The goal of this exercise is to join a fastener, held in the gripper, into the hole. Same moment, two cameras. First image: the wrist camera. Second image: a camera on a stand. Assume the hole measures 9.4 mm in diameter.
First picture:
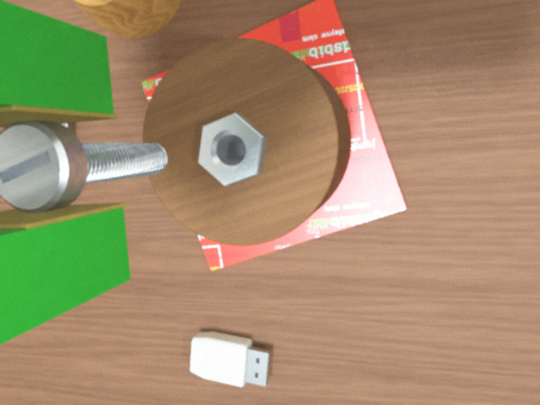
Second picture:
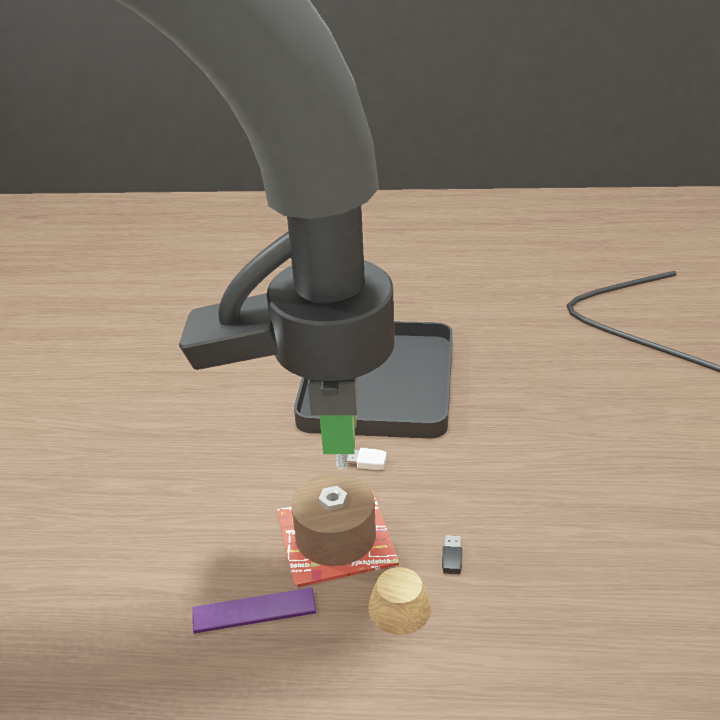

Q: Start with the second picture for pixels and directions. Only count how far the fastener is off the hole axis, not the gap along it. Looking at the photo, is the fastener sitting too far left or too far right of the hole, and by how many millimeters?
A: Too far right, 8.7 mm

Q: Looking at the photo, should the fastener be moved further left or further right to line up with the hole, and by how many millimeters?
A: Further left, 8.7 mm

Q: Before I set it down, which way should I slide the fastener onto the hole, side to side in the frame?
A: Left

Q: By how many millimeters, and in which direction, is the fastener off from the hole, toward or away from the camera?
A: 0.7 mm toward the camera

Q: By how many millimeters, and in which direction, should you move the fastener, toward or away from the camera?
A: 0.7 mm away from the camera

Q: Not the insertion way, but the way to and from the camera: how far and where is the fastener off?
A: 0.7 mm too close to the camera
